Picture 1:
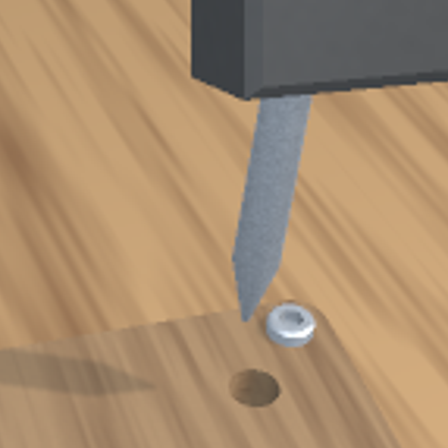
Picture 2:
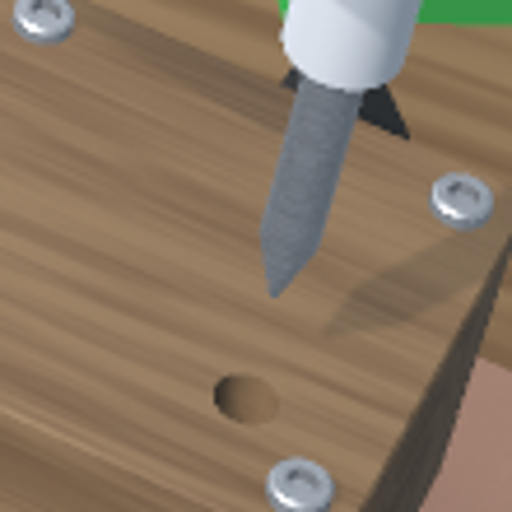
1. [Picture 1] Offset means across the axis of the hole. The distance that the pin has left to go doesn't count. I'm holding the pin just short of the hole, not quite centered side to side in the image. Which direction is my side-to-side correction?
Rightward.
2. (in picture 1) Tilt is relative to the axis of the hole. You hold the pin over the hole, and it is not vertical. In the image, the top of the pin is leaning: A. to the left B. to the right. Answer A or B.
B
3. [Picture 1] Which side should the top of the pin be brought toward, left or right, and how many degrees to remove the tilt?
Left, 2°
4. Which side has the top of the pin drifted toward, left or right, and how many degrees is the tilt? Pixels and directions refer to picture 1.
Right, 2°
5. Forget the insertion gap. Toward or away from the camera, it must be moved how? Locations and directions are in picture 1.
Away from the camera
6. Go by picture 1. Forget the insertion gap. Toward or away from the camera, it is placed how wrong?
Too much toward the camera
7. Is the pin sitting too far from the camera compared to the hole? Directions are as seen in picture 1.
No
